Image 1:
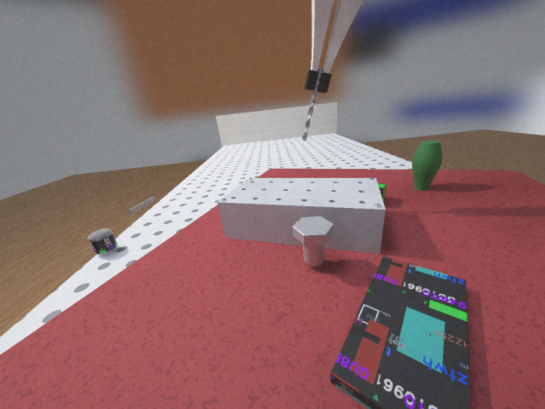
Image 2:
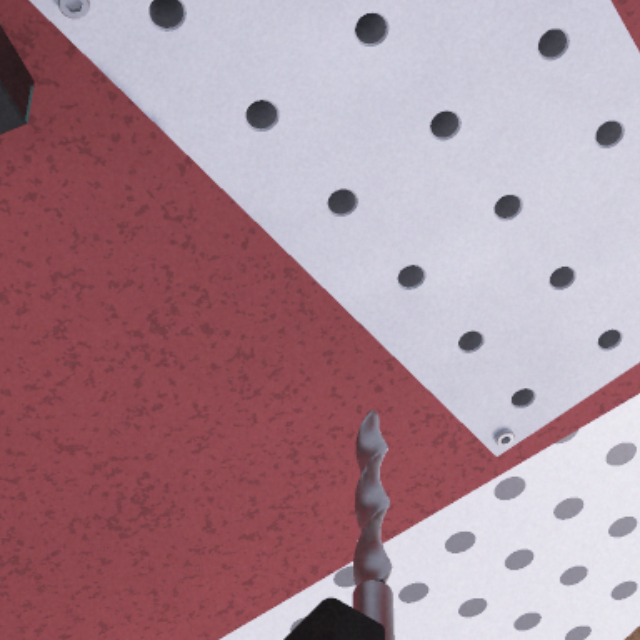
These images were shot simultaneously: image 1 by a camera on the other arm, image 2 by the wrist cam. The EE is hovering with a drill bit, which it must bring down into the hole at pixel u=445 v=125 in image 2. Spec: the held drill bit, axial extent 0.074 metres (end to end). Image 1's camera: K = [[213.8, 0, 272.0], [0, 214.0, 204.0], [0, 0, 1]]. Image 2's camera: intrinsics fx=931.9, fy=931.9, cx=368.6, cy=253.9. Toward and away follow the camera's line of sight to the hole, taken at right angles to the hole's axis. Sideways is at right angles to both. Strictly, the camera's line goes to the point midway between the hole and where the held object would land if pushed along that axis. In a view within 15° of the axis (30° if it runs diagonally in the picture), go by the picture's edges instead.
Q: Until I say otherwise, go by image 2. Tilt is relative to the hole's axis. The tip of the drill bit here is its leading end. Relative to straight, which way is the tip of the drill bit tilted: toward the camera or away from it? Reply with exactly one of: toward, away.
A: away
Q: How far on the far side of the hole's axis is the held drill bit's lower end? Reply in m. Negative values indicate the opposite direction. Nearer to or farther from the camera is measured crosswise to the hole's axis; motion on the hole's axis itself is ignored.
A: 0.021
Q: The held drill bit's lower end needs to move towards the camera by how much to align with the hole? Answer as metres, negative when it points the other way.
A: 0.021
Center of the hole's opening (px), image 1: (309, 190)
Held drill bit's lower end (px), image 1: (303, 140)
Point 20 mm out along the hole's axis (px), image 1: (308, 172)
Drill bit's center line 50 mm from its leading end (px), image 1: (314, 94)
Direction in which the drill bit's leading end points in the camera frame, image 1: [-0.17, 0.89, 0.41]
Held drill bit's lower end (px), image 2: (372, 422)
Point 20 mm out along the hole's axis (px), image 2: (475, 172)
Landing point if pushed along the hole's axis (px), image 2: (323, 273)
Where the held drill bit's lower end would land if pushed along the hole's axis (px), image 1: (305, 178)
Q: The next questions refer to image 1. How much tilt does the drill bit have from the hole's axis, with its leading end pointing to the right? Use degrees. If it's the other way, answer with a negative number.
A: -16
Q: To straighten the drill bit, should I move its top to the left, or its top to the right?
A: Top to the left
